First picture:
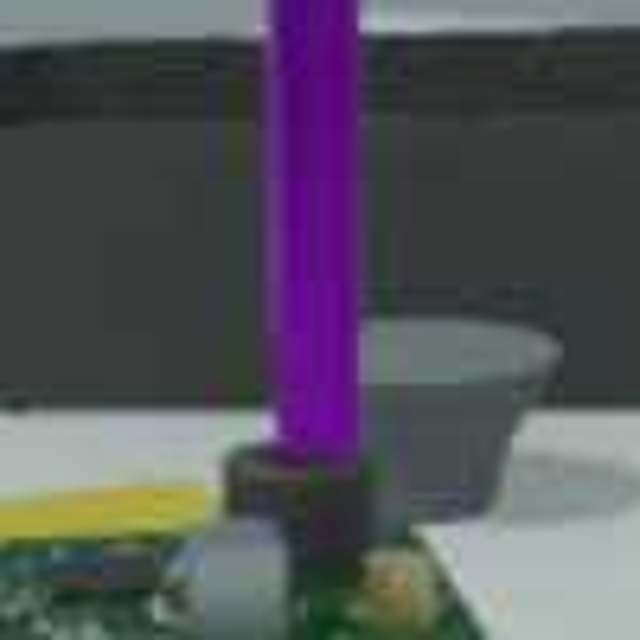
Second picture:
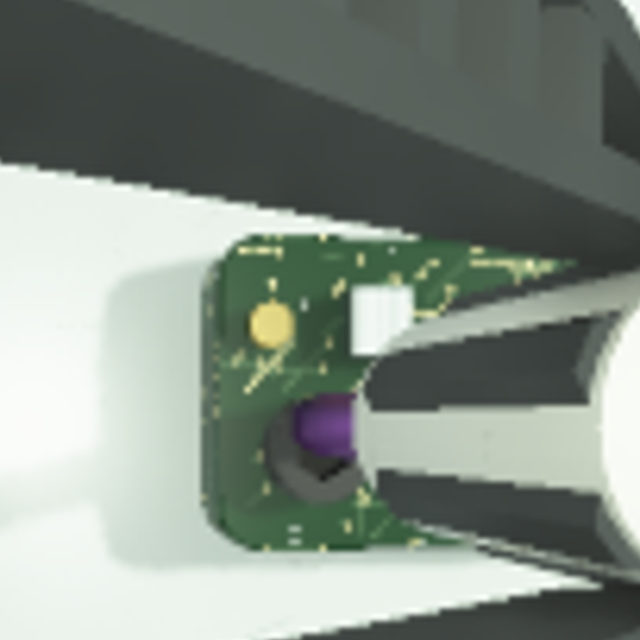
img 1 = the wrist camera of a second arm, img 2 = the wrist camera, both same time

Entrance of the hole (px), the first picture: (298,455)
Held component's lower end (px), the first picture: (317,452)
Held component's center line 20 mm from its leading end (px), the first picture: (315,216)
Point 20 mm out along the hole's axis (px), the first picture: (299,223)
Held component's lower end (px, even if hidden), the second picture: (316,424)
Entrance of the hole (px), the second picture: (323,450)
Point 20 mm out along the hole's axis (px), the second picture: (353,452)
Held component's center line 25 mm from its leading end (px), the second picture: (356,424)
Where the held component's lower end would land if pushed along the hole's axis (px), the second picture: (315,424)
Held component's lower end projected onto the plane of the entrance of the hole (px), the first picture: (317,464)

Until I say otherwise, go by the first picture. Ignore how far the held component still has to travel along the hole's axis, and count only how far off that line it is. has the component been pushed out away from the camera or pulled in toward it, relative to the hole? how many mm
pulled in toward the camera, 2.9 mm

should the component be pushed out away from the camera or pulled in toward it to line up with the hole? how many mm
pushed out away from the camera, 2.9 mm

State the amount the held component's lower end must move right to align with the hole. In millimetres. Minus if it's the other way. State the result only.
-1.6

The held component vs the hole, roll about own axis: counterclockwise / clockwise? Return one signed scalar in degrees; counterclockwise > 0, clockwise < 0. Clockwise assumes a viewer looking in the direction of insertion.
0.0

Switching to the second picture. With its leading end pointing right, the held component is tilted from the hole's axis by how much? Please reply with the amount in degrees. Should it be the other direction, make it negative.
-0.7

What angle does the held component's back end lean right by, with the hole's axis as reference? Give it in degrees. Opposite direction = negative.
0.7
